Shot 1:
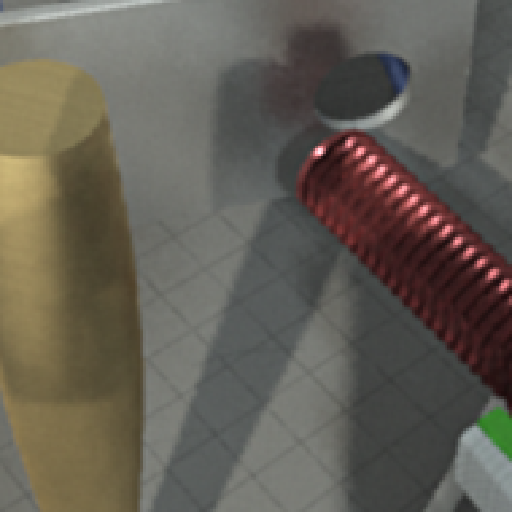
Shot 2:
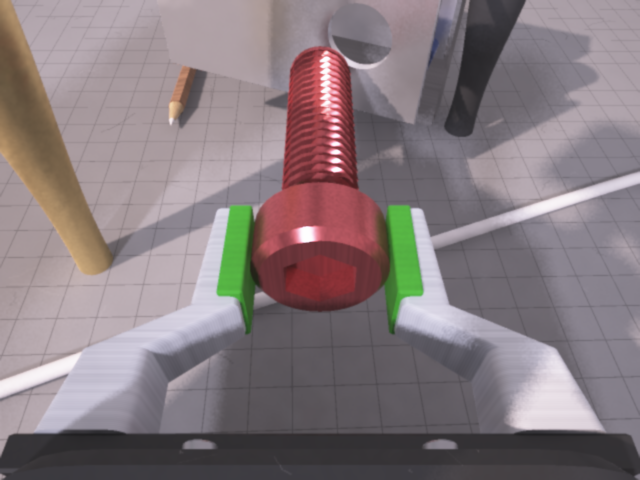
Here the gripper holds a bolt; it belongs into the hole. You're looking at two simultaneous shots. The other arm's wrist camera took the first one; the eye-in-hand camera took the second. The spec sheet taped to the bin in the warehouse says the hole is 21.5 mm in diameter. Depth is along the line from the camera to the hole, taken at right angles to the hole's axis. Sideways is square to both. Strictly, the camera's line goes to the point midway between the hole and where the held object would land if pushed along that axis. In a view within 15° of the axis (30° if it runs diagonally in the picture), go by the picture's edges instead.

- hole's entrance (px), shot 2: (359, 37)
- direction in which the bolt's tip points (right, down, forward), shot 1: [-0.62, -0.55, 0.56]
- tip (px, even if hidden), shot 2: (319, 73)

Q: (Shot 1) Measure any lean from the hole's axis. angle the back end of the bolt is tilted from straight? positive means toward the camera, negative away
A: -7.3°

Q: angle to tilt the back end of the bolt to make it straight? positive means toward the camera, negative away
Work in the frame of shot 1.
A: +7.3°
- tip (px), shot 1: (332, 166)

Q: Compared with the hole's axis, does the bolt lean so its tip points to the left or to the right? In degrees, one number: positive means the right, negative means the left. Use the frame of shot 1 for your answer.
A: -20.4

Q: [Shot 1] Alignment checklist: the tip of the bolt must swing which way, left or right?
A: right
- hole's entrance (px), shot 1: (364, 92)
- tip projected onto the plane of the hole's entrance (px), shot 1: (319, 132)

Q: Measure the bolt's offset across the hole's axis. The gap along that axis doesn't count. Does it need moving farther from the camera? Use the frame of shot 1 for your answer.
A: No.

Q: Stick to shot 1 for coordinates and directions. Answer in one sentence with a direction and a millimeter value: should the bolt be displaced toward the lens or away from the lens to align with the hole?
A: It should be displaced 5.8 mm toward the lens.
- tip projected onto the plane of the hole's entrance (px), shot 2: (330, 58)
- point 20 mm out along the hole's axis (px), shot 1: (394, 160)
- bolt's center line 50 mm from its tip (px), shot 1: (500, 325)
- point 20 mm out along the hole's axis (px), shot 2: (337, 69)

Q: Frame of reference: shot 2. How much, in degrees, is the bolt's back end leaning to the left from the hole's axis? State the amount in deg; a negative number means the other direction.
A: -18.9

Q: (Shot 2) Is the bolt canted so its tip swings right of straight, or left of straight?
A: Left
